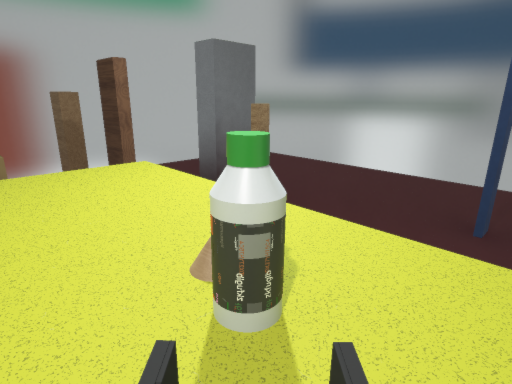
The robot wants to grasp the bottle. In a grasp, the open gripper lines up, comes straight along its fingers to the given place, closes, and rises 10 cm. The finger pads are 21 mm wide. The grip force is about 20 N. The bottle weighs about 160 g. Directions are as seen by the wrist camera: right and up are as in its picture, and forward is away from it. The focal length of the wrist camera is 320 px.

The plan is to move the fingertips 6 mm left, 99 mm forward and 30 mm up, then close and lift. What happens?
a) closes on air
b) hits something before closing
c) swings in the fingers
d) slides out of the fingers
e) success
e

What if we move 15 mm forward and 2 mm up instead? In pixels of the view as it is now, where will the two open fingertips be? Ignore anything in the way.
[186, 339] and [322, 340]

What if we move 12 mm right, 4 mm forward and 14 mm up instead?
[210, 321] and [358, 322]

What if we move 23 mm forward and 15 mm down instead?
[190, 369] and [318, 370]
